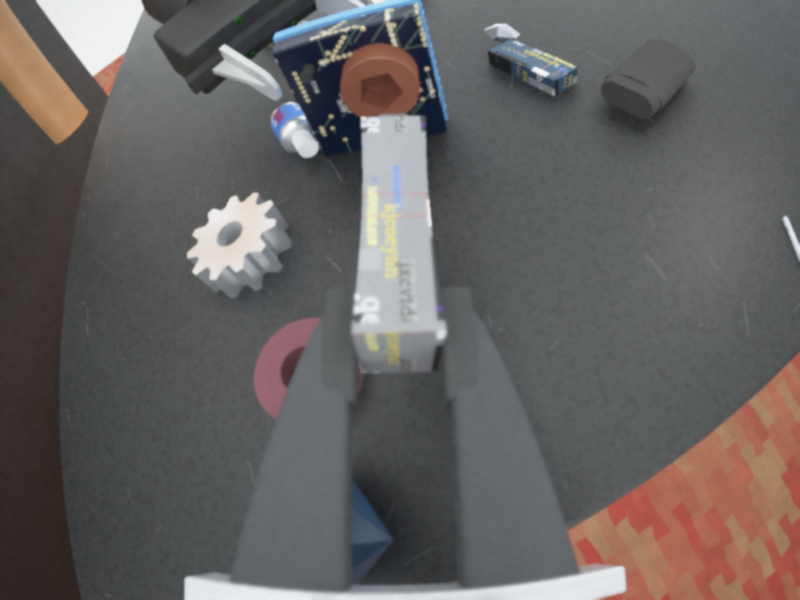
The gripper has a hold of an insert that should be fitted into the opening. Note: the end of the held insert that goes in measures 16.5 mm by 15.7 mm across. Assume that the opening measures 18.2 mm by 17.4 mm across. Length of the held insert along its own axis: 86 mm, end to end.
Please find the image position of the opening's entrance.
[379, 91]

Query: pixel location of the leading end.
[393, 125]

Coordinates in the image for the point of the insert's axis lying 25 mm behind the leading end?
[394, 173]

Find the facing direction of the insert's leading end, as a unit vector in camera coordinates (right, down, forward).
[-0.03, -0.87, 0.48]

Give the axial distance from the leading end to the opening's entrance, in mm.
28.4

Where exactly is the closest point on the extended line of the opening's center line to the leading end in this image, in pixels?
[379, 133]

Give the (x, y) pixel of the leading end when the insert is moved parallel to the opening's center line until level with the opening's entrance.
[392, 84]

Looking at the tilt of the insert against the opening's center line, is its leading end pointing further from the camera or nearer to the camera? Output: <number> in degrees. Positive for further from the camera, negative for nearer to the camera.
0

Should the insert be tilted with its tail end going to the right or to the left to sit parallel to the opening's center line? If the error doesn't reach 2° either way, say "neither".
neither

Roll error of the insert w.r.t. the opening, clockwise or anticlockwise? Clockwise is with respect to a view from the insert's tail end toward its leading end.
Clockwise

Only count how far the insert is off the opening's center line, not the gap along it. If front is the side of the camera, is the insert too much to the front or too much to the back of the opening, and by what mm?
Too much to the front, 3.4 mm.
